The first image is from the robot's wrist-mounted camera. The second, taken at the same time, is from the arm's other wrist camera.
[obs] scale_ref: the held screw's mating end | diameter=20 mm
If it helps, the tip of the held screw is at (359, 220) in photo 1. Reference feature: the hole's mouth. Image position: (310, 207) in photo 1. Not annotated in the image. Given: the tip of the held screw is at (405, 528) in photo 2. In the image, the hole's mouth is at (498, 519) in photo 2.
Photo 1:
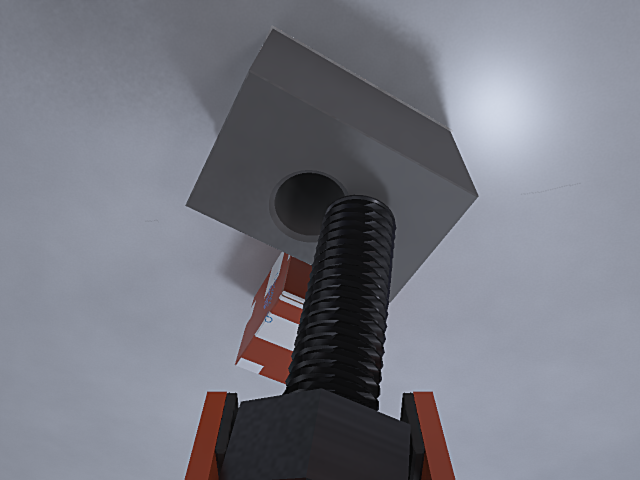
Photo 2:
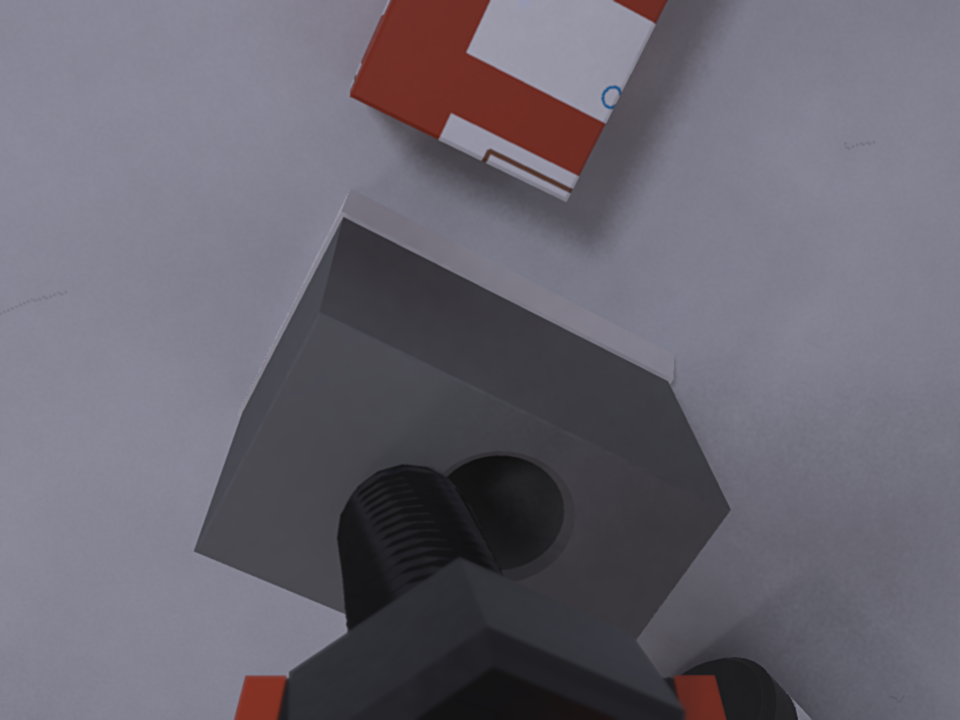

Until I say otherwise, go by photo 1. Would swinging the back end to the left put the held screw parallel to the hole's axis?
No
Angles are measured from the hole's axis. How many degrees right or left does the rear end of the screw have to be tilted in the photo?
7° right.
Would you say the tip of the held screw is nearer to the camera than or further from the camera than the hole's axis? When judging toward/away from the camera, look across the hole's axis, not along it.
Further
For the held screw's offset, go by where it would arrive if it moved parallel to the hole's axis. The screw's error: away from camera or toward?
Away from the camera.
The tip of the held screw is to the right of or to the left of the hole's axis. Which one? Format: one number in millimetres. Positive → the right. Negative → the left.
14
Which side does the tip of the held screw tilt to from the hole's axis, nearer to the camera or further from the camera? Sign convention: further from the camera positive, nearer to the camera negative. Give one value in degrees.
-13
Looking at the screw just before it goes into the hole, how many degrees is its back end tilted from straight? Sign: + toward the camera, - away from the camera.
-13°
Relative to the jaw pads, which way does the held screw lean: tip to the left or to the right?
Right
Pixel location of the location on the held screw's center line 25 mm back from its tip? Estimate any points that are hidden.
(348, 292)
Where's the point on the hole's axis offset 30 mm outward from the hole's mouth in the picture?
(302, 272)
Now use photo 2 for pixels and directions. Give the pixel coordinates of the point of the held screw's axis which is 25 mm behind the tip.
(424, 594)
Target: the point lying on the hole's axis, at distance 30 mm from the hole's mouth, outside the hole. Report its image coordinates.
(512, 647)
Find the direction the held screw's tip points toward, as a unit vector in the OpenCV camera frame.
[-0.16, -0.18, 0.97]
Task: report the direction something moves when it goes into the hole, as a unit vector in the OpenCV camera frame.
[-0.05, -0.40, 0.92]
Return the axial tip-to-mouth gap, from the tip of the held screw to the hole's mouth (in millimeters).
4
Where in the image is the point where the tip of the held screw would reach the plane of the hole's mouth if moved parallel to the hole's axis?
(405, 514)
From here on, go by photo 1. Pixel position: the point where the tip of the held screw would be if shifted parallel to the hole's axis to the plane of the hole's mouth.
(359, 213)
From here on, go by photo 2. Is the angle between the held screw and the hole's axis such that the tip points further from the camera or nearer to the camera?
Further
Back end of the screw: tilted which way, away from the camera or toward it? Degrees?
Toward the camera, 13°
